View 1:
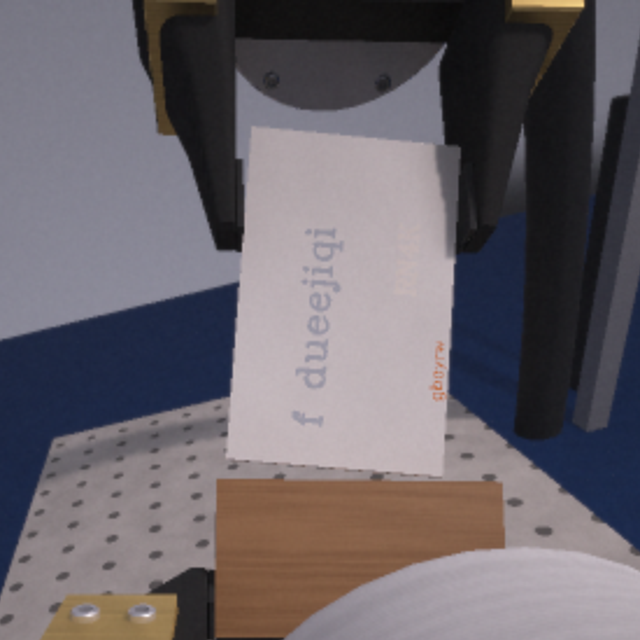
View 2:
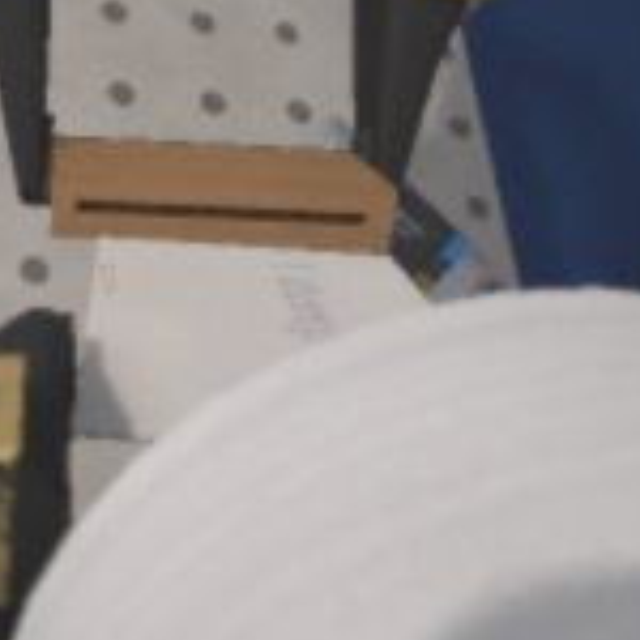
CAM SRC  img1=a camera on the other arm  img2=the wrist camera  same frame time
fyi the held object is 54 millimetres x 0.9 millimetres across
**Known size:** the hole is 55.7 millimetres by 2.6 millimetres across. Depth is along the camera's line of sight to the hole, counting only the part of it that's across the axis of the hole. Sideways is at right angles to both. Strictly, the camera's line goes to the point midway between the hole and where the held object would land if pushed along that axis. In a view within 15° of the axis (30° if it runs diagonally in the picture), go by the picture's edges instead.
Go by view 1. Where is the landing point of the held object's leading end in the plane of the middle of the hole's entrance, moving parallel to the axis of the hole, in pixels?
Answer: [334, 490]

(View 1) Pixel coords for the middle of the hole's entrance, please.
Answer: [353, 486]

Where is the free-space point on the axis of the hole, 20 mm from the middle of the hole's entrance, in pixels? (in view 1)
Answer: [352, 404]

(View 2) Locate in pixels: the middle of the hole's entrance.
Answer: [223, 214]

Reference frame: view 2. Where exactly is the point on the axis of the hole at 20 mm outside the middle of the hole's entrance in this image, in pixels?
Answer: [239, 245]

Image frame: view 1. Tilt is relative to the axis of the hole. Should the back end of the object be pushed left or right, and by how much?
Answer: Left, 5°

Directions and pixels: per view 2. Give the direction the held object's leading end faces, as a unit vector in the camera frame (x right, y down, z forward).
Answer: [0.05, -0.30, 0.95]

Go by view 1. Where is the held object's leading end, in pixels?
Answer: [334, 469]

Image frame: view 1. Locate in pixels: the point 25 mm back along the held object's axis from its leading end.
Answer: [340, 370]

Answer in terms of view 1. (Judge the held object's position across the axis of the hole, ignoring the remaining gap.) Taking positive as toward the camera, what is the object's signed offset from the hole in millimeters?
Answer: -4 mm

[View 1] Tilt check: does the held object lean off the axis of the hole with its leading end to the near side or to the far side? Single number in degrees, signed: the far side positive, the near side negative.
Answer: 1

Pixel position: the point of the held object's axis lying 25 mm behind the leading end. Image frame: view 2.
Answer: [257, 287]

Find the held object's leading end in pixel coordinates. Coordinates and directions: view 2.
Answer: [243, 248]

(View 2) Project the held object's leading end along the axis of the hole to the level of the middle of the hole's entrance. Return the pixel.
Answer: [238, 240]

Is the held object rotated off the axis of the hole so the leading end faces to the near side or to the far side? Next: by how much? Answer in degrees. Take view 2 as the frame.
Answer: 4 degrees to the far side

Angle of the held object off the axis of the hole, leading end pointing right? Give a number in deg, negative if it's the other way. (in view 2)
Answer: 2
